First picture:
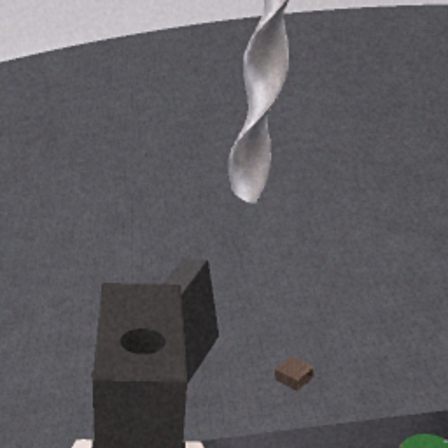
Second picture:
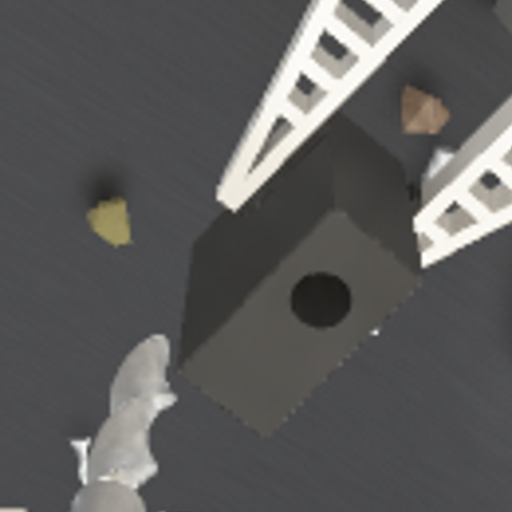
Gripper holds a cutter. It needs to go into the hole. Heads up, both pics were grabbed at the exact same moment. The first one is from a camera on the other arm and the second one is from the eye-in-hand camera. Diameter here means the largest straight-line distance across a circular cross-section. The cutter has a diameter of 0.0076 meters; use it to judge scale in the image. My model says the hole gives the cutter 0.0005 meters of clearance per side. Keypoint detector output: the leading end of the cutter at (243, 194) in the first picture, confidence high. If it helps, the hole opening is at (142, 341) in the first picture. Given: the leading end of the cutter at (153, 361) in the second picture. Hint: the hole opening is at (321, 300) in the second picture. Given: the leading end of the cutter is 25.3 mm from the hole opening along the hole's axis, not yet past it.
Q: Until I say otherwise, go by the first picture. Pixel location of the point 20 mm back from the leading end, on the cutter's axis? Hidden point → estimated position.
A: (261, 91)
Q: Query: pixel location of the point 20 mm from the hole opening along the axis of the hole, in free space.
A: (144, 245)
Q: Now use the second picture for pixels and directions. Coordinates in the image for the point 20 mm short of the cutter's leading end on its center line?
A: (133, 427)
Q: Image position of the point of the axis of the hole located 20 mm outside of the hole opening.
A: (323, 365)
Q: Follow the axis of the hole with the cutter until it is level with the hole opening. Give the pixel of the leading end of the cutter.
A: (166, 279)
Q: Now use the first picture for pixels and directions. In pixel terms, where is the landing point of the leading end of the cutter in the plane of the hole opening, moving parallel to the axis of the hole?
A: (233, 310)
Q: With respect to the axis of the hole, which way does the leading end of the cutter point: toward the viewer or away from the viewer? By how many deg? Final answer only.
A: 2 deg away
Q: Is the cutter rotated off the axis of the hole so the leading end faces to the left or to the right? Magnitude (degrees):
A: 4 deg left
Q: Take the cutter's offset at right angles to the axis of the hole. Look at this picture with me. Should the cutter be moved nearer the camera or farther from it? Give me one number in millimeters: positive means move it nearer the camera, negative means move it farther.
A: +12.9 mm
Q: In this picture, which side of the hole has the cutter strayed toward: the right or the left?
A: It has strayed toward the right.
